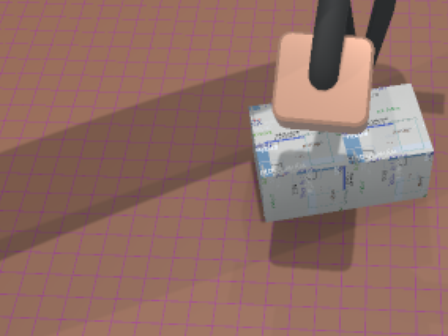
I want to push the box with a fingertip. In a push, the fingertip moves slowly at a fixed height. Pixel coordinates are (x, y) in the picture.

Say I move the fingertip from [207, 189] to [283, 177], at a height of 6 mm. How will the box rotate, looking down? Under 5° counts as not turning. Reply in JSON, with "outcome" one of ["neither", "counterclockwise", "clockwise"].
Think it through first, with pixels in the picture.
In the picture, it goes mostly right.
The center of mass is at [338, 152]. Projected to the push's height, it's at [338, 169].
The push's line passes through the center of mass.
Pushing right, through the center of mass, slides it with almost no turn.
Answer: {"outcome": "neither"}
